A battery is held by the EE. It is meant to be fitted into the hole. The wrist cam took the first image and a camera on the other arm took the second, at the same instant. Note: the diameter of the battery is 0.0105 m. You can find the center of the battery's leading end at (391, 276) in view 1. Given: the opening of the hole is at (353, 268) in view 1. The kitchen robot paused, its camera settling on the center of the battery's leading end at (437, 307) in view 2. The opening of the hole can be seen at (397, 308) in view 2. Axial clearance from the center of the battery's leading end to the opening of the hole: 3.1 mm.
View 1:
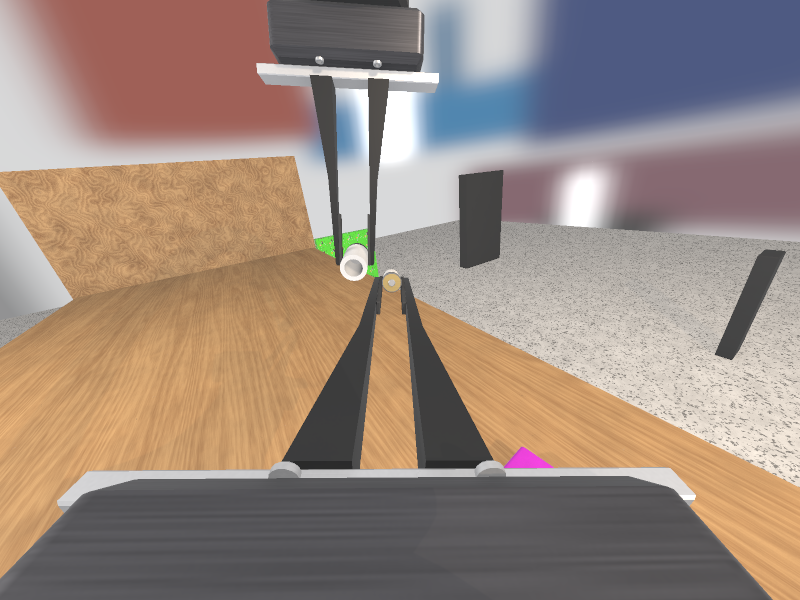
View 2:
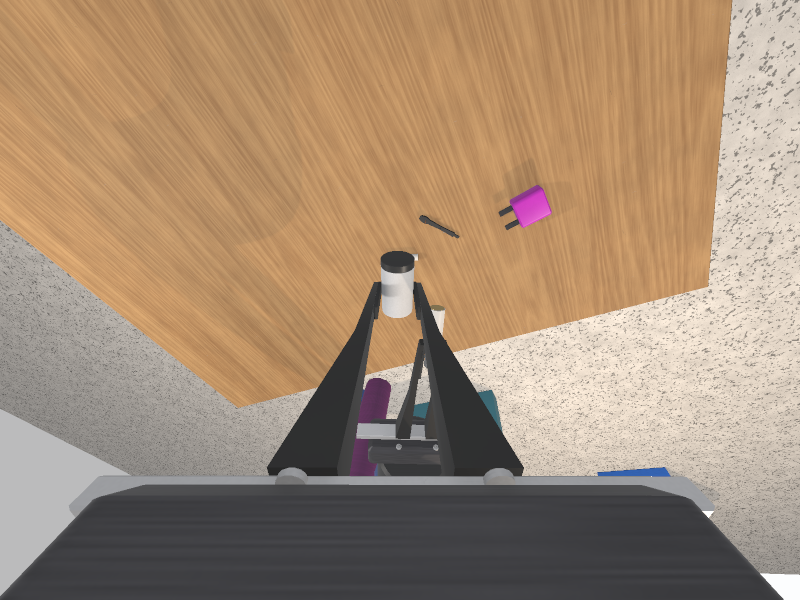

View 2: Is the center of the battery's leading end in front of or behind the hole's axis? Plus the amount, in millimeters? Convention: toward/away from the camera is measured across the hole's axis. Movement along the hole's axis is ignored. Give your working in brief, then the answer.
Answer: View 2: tip at (437, 307), hole at (397, 308)
View 1: tip at (391, 276), hole at (353, 268)
Let g be the gap along the axis, d the offset away from view 2's camera, and s the offset to the right in view 2
s ≈ 25.0 mm
In view 2 it looks -0.7 mm out along the axis: 0.79 g - 0.62 d + 0.06 s = -0.7
In view 1 it looks -1.4 mm out along the axis: 0.32 g + 0.87 d - 0.36 s = -1.4
Solving: g = 3.2 mm, d = 7.6 mm
Answer: 7.6 mm behind
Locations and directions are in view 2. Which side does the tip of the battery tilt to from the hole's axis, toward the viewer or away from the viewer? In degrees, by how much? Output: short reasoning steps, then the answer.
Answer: Tip at (437, 307)
10 mm back along its center line: (435, 321)
If it were straight, that would be at (435, 319)
The difference has a component of 2.7 px toward the viewer
At about 0.99 px/mm, that's 2.7 / 0.99 = 2.7 mm
Its back end leans asin(2.7 / 10) = 16° that way, so its tip points away from the viewer
Answer: 16° away
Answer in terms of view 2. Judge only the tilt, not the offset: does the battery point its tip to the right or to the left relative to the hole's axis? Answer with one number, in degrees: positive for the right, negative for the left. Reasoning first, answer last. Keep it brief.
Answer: Tip at (437, 307)
10 mm back along its center line: (435, 321)
If it were straight, that would be at (435, 319)
The difference has a component of 0.1 px to the left
At about 1.53 px/mm, that's 0.1 / 1.53 = 0.1 mm
Its back end leans asin(0.1 / 10) = 1° that way, so its tip points to the right
Answer: +1
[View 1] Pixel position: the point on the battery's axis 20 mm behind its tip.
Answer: (391, 279)
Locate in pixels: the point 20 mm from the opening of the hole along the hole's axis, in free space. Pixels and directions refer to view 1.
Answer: (350, 278)
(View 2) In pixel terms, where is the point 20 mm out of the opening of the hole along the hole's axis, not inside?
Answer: (397, 332)
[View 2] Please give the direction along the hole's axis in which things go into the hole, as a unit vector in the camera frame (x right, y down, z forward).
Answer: [0.01, -0.80, -0.59]
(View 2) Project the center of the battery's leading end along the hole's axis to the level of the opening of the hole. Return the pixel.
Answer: (437, 303)
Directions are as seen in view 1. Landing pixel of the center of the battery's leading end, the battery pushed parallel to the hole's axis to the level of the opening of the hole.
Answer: (391, 275)
